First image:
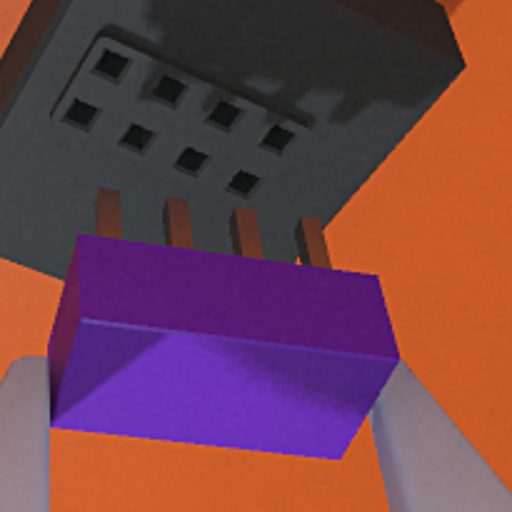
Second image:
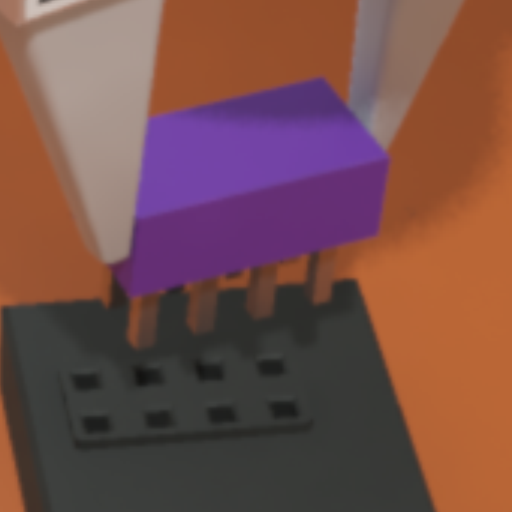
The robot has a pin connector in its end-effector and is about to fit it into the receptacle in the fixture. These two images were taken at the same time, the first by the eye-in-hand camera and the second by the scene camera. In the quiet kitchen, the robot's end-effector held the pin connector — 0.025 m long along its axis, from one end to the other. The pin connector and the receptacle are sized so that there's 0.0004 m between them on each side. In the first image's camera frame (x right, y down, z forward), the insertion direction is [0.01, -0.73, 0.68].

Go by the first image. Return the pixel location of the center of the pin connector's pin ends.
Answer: (198, 236)

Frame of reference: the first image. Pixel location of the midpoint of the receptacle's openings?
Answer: (181, 127)

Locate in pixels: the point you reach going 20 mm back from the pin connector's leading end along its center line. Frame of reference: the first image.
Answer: (215, 363)

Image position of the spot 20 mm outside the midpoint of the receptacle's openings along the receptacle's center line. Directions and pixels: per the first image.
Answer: (190, 233)

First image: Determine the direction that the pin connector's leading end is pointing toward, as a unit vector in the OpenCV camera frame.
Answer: [-0.02, -0.74, 0.67]

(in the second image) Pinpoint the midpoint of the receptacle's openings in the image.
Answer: (184, 393)

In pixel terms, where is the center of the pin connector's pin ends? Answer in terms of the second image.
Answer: (214, 299)

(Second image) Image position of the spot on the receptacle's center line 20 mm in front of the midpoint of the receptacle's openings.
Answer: (193, 275)

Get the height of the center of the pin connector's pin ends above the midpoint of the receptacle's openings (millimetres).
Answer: 17 mm

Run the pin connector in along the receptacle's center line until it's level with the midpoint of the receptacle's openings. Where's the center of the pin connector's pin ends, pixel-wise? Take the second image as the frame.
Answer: (206, 401)

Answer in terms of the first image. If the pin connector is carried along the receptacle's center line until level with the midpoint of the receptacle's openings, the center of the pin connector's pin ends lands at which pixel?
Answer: (190, 145)

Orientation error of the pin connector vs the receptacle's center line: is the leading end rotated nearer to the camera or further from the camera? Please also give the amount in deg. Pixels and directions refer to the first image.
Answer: Nearer, 0.7°

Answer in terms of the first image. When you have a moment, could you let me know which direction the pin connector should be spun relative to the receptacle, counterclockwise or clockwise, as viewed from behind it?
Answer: Clockwise

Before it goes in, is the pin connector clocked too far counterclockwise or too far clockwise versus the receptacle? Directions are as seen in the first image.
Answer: counterclockwise

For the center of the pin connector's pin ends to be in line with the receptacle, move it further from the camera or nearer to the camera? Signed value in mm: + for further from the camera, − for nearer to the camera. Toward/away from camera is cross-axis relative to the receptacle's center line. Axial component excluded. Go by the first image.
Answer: -3

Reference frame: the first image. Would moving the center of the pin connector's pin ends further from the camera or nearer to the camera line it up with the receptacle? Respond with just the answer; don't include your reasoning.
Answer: Nearer

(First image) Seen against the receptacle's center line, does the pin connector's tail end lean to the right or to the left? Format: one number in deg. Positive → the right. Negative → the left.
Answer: 1.4

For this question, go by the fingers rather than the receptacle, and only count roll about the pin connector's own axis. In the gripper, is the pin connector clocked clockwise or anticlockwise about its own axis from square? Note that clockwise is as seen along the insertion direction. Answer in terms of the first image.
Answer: Clockwise
